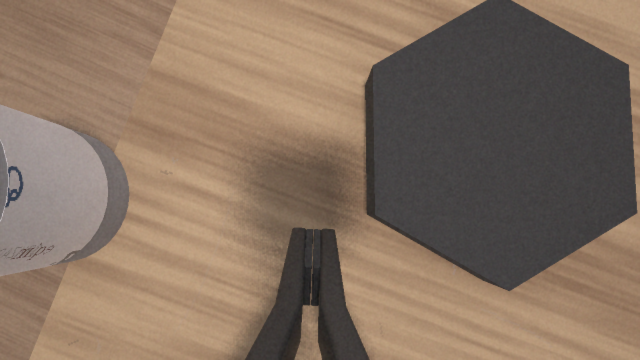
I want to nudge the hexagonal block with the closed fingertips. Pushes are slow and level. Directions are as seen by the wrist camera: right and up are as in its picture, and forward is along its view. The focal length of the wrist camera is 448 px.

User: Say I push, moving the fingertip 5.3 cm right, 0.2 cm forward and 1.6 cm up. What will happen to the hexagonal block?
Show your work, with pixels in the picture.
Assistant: The push goes from (312, 247) to (493, 193).
In the picture, it goes mostly right.
The center of mass is at (490, 143). Projected to the push's height, it's at (495, 141).
The push's line passes below the center of mass.
Pushing right, below the center of mass, turns it counterclockwise.
Answer: It slides, and turns counterclockwise by about 15° (seen from above).

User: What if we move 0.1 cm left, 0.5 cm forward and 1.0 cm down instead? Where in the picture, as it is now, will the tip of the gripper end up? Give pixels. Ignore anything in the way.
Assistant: (311, 279)

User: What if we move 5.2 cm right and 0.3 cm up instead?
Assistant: (494, 236)

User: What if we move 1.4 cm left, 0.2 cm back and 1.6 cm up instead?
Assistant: (263, 193)

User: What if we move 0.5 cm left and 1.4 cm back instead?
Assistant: (292, 255)
